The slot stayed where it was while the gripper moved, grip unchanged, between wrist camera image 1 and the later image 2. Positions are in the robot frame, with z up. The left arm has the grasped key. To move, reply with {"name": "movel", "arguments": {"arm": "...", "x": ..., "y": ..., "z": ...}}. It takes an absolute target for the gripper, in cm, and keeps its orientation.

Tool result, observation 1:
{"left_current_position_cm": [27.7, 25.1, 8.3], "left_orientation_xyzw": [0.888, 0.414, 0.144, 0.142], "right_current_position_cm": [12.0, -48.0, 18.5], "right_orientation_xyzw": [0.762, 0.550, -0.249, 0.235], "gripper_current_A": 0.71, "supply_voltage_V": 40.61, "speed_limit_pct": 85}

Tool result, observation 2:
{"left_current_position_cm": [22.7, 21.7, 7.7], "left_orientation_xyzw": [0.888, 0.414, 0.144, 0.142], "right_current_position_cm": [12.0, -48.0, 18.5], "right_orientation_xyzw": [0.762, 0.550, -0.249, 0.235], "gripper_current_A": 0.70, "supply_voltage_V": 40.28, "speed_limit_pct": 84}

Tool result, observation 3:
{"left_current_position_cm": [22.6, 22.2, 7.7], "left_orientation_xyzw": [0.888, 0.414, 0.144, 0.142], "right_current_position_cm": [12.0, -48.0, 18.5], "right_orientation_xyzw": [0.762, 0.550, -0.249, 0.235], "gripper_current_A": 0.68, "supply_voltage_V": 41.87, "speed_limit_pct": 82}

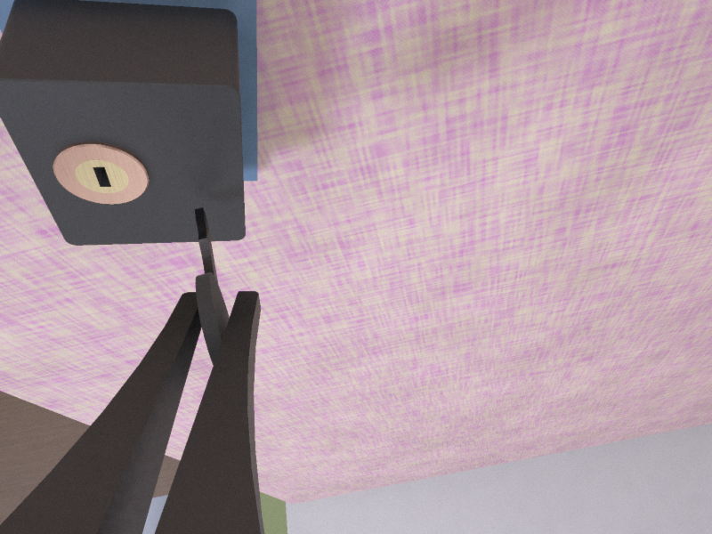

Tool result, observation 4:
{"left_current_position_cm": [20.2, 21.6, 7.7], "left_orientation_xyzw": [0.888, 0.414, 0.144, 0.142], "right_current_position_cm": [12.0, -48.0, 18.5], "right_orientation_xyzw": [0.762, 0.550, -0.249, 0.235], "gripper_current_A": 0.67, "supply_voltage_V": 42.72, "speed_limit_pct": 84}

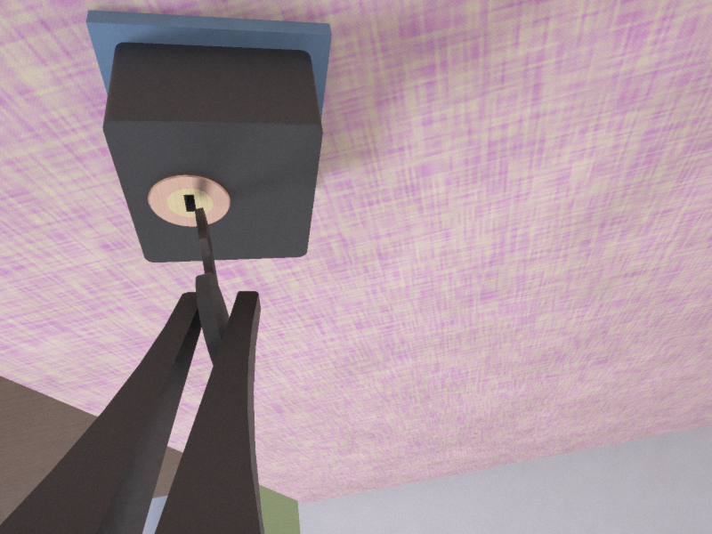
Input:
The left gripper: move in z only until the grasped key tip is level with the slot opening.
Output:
{"name": "movel", "arguments": {"arm": "left", "x": 20.2, "y": 21.6, "z": 7.4}}
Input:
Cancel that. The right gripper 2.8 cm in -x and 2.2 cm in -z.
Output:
{"name": "movel", "arguments": {"arm": "right", "x": 9.2, "y": -48.0, "z": 16.3}}
